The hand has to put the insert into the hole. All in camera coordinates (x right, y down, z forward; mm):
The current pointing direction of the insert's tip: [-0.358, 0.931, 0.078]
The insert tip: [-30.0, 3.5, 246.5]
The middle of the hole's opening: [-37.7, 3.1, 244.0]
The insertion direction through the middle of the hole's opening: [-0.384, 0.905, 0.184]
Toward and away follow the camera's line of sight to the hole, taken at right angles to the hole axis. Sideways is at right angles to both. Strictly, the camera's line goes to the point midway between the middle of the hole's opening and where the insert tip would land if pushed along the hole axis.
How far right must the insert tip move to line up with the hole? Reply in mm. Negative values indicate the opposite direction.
-8
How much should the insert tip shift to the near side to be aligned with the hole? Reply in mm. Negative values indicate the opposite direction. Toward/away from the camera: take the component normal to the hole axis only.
2
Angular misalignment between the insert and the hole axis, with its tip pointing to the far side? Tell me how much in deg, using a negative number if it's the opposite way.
-6
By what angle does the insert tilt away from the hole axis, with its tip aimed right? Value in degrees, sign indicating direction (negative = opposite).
1
